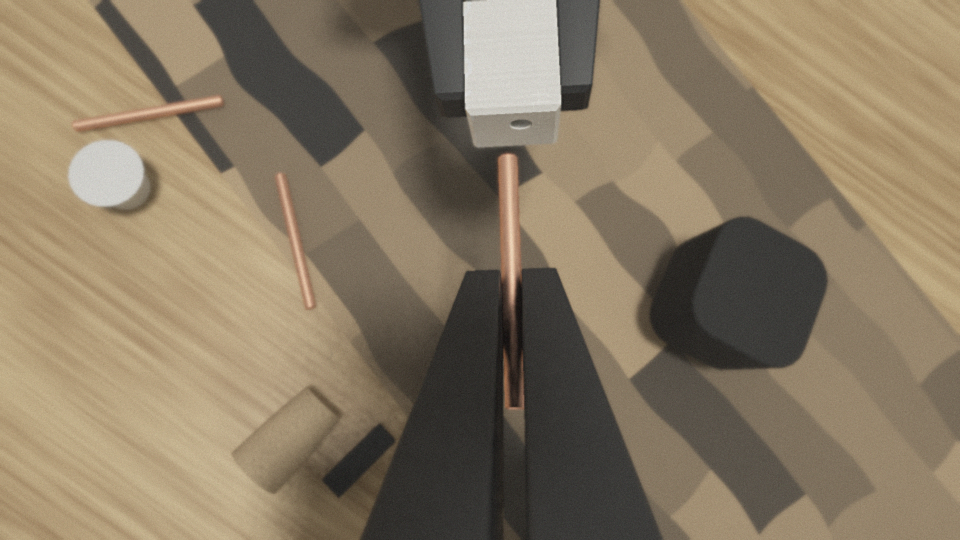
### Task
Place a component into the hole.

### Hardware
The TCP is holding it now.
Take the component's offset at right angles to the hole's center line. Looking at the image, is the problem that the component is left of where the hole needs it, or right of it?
It's left of it.
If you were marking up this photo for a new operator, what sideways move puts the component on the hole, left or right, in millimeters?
Right, 3.0 mm
